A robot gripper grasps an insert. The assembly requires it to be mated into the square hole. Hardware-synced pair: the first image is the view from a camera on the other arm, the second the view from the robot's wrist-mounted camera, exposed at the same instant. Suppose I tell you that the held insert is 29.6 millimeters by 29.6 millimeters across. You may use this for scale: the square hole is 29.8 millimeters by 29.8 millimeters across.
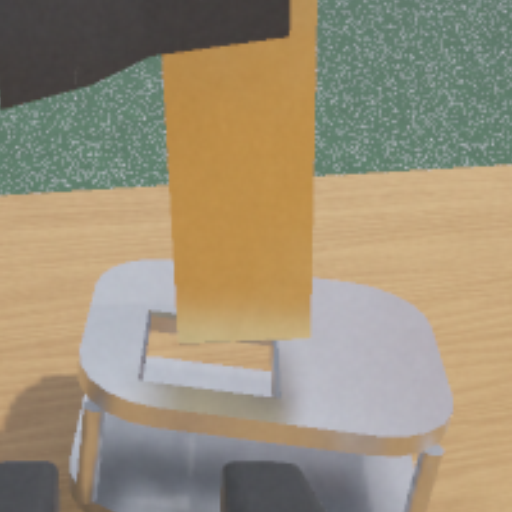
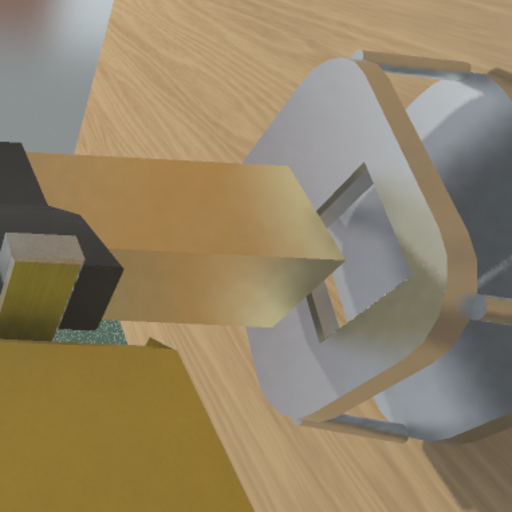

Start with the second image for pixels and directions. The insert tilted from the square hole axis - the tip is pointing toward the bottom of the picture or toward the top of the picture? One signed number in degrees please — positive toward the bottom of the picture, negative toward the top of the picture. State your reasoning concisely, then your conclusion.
Tip at (283, 247)
30 mm back along its center line: (168, 242)
If it were straight, that would be at (162, 229)
The difference has a component of 11.0 px toward the bottom of the picture
At about 3.86 px/mm, that's 11.0 / 3.86 = 2.8 mm
Its tail end leans asin(2.8 / 30) = 5° that way, so its tip points toward the top of the picture
Answer: -5

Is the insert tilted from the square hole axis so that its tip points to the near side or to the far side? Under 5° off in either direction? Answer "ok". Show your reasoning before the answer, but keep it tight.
Tip at (283, 247)
30 mm back along its center line: (168, 242)
If it were straight, that would be at (162, 229)
The difference has a component of 6.1 px to the near side
At about 1.48 px/mm, that's 6.1 / 1.48 = 4.1 mm
Its tail end leans asin(4.1 / 30) = 8° that way, so its tip points to the far side
Answer: Far side

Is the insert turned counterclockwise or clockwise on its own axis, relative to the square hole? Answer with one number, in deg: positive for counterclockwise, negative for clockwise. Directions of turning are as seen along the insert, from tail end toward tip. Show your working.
Across its tip, its midline runs from (261, 206) to (308, 293)
Matched to the square hole, that would run from (263, 205) to (306, 295)
So it's rolled about 3° counterclockwise
Answer: +3

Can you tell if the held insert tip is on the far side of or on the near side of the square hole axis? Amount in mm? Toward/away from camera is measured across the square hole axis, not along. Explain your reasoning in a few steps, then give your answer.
The second image: tip at (283, 247), square hole at (341, 254)
The first image: tip at (240, 309), square hole at (211, 351)
Let g be the gap along the axis, d the offset away from the second image's camera, and s the offset downward in the second image
s ≈ 0.5 mm
In the second image it looks 11.8 mm out along the axis: 0.85 g + 0.53 d = 11.8
In the first image it looks 5.3 mm across the axis (right is positive): 0.59 d - 0.8 s = 5.3
Solving: g = 7.9 mm, d = 9.7 mm
Answer: 9.7 mm to the far side
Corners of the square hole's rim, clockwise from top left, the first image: (152, 312), (273, 327), (276, 395), (142, 378)
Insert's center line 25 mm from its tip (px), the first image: (238, 214)
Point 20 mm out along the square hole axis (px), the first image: (222, 276)
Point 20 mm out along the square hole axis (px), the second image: (253, 241)
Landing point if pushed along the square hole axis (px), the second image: (316, 252)
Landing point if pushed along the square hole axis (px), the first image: (235, 338)

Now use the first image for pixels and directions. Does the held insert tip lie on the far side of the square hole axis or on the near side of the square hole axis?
Far side

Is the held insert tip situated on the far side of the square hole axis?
Yes
